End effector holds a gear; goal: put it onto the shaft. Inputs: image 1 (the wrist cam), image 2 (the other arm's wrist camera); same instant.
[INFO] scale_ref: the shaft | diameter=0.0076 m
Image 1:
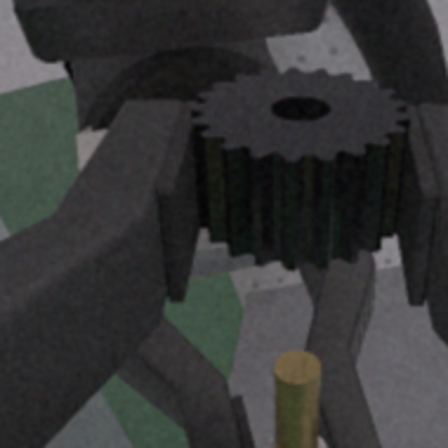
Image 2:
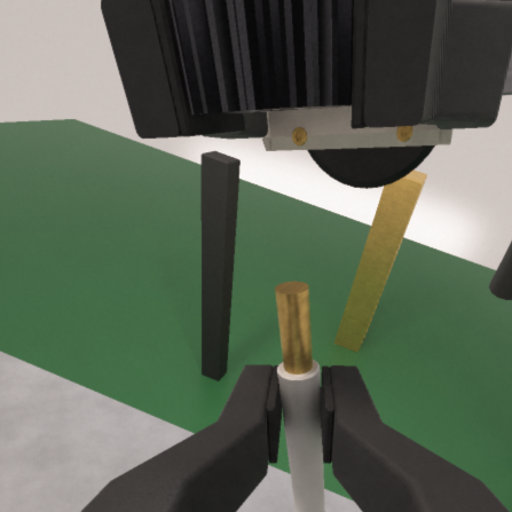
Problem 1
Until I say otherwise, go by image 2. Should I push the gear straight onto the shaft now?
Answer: Yes. It's lined up and straight, so push it straight on.
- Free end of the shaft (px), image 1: (297, 366)
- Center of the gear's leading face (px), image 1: (299, 210)
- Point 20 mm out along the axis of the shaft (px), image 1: (298, 268)
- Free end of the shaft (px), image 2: (291, 287)
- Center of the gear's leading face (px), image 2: (277, 110)
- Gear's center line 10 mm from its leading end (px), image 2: (269, 22)
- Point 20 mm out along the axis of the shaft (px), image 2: (282, 180)
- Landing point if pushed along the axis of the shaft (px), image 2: (291, 287)
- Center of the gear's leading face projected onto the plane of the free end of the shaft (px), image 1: (297, 366)
